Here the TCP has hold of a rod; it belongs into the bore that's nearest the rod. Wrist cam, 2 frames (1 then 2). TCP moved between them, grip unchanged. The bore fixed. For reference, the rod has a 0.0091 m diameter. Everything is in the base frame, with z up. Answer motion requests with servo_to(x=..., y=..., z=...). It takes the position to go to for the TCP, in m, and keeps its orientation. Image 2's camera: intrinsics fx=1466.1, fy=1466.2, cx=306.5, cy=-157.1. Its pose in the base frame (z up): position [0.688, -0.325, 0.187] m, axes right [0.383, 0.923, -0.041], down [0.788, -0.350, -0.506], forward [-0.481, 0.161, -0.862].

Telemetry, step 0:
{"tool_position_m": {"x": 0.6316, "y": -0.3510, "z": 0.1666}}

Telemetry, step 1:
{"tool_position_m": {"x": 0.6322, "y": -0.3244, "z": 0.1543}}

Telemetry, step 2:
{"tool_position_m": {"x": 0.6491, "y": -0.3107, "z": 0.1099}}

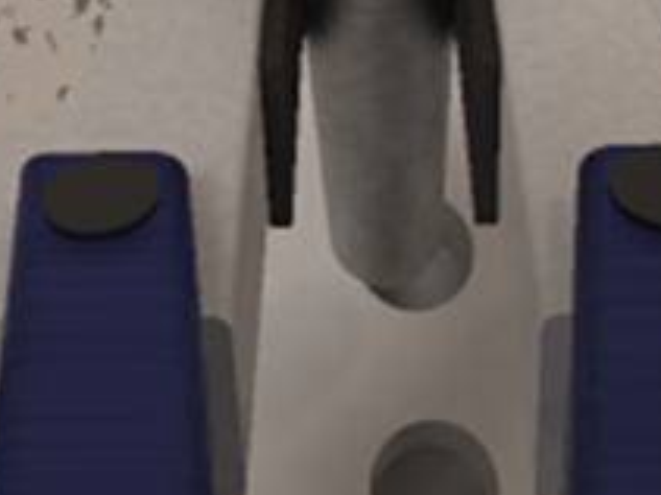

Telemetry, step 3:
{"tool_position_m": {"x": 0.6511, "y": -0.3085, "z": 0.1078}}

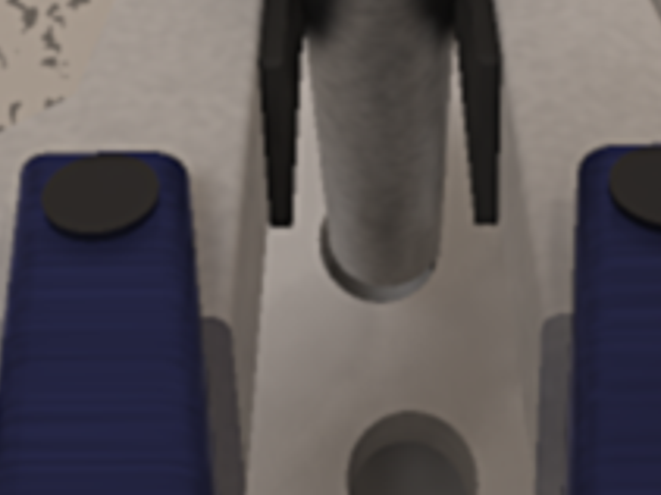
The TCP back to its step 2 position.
servo_to(x=0.6491, y=-0.3107, z=0.1099)

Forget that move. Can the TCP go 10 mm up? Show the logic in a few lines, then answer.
Now at {"x": 0.6511, "y": -0.3085, "z": 0.1078}
Move by {"x": 0.0000, "y": 0.0000, "z": 0.0100}
x: 0.6511 + 0.0000 = 0.6511
y: -0.3085 + 0.0000 = -0.3085
z: 0.1078 + 0.0100 = 0.1178
So: servo_to(x=0.6511, y=-0.3085, z=0.1178)
